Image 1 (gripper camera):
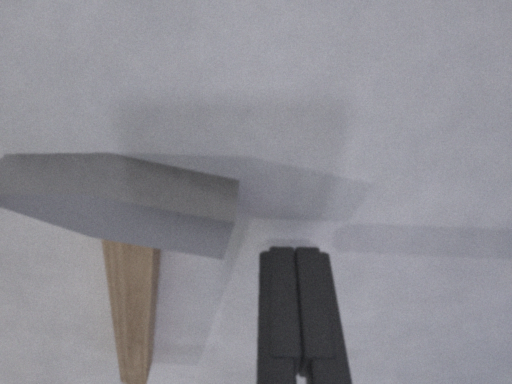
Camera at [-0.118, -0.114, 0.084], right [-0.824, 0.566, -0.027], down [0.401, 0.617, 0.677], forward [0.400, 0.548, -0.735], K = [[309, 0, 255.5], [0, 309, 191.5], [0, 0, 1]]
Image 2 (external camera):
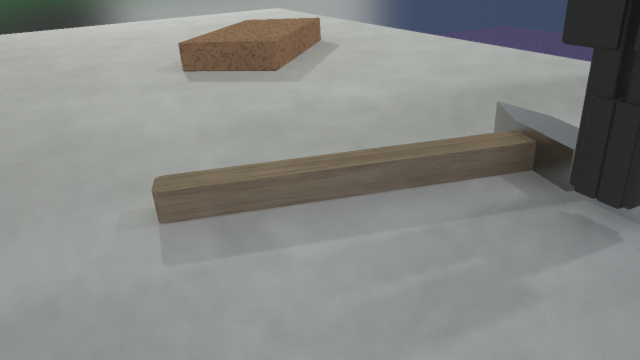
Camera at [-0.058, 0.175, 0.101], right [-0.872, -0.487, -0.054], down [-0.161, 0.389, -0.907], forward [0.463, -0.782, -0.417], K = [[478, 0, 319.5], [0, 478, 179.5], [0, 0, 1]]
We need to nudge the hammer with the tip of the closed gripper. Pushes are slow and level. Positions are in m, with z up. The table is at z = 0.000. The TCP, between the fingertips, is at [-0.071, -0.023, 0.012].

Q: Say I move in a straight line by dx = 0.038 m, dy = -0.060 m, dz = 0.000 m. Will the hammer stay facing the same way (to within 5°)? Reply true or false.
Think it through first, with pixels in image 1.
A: The push goes from [292, 260] to [104, 206].
In image 1, it goes mostly left.
The center of mass is at [138, 225]. Projected to the push's height, it's at [136, 231].
The push's line passes above the center of mass.
Pushing left, above the center of mass, turns it counterclockwise.
Answer: false

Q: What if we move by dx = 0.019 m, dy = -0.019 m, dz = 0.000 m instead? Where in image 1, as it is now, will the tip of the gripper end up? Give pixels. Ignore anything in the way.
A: [225, 251]

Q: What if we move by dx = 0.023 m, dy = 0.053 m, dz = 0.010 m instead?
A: [307, 344]
